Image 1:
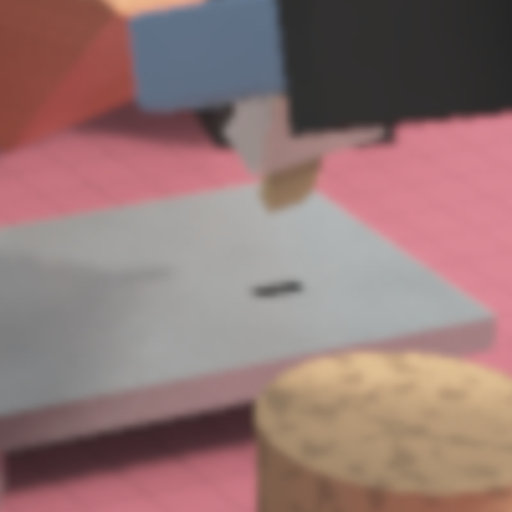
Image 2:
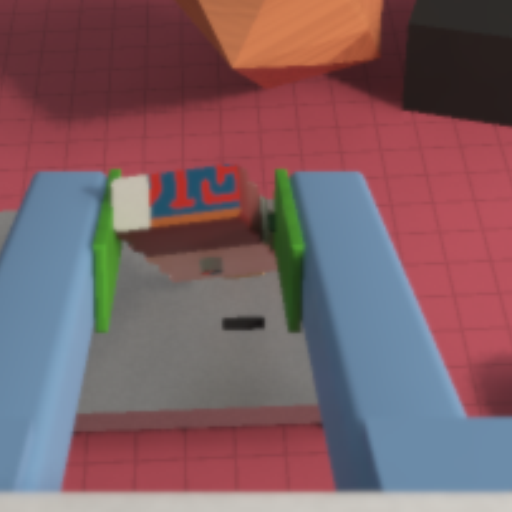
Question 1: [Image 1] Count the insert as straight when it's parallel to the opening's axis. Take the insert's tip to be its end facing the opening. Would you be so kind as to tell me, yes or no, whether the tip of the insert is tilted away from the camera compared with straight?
Yes

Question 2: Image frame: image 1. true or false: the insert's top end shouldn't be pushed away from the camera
false

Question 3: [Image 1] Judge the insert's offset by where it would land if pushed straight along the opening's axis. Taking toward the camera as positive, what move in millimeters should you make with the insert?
1.8 mm

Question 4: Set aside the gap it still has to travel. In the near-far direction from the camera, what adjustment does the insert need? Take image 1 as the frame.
Move it nearer the camera.

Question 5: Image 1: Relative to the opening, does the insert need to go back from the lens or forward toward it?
Forward toward the lens, 1.8 mm.

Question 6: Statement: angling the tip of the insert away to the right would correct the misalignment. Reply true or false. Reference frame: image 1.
true

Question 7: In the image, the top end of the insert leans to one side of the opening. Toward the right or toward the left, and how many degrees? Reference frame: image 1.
Toward the right, 7°

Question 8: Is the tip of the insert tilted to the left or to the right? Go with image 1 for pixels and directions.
The tip is tilted to the left.
